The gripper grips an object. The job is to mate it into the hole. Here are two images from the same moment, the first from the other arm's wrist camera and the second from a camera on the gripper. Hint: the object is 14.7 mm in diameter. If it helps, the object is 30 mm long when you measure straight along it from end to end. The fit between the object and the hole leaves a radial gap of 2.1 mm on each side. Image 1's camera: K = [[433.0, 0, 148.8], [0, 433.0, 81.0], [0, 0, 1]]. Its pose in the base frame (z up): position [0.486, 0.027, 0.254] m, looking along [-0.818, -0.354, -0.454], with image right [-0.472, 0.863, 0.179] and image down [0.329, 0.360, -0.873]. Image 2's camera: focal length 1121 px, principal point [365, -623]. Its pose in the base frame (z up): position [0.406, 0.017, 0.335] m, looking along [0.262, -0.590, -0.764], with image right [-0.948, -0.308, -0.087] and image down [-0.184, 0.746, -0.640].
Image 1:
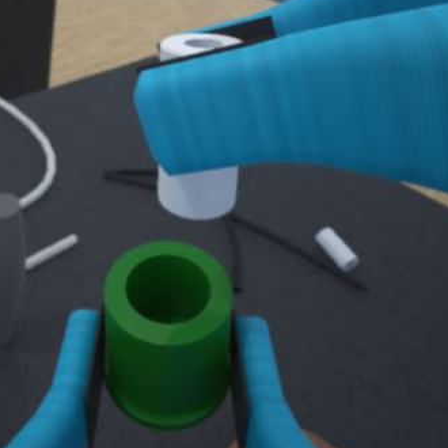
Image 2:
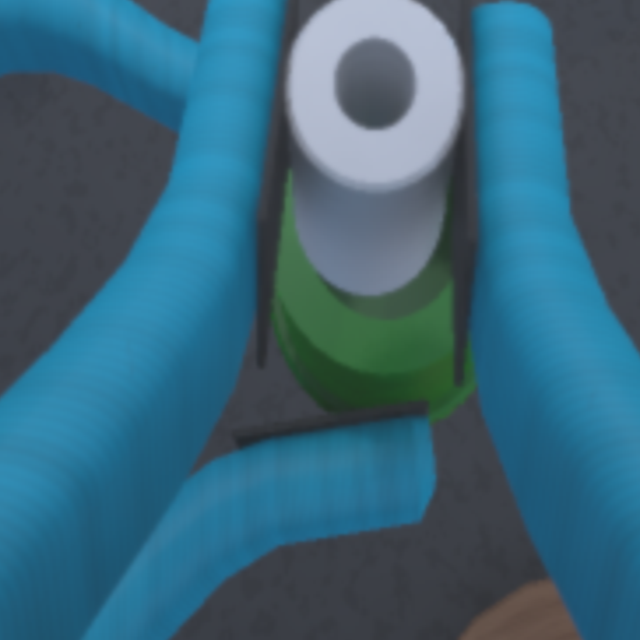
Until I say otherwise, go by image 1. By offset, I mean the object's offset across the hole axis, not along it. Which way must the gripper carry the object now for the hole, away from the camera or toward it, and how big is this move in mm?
Away from the camera, 1.9 mm.
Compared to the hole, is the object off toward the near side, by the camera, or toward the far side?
Toward the near side, 1.9 mm.
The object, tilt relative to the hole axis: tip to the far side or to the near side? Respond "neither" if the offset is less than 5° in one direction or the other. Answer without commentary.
neither
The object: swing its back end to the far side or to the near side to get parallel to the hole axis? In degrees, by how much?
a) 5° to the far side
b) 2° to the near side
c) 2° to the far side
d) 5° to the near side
b
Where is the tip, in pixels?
[196, 195]
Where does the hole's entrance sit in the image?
[167, 286]
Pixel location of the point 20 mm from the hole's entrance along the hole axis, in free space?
[169, 212]
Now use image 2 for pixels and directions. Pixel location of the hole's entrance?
[385, 216]
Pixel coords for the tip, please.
[368, 200]
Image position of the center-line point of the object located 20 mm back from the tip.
[372, 127]
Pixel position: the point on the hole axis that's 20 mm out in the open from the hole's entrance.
[383, 157]
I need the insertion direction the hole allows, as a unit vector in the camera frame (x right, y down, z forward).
[0.02, 0.78, 0.62]
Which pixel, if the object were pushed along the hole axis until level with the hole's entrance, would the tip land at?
[373, 274]
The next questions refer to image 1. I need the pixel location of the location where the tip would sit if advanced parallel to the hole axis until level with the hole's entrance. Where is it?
[192, 295]
